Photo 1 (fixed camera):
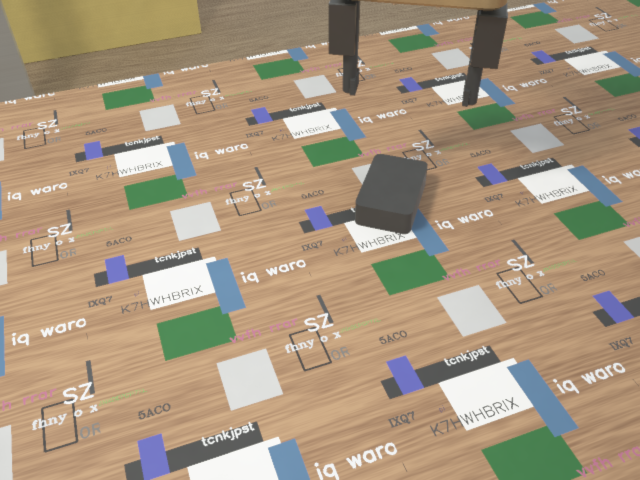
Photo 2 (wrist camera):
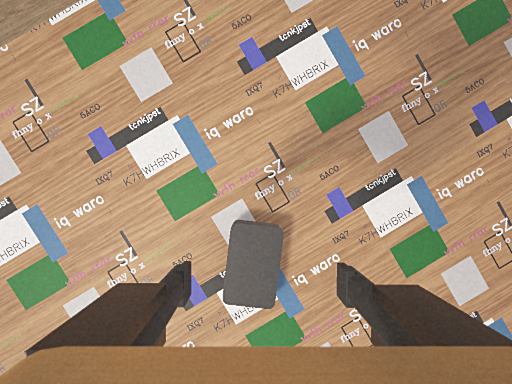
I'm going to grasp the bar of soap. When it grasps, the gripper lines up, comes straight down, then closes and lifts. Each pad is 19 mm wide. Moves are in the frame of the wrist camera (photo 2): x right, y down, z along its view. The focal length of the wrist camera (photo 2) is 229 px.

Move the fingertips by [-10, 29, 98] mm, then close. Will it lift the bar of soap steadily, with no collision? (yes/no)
yes
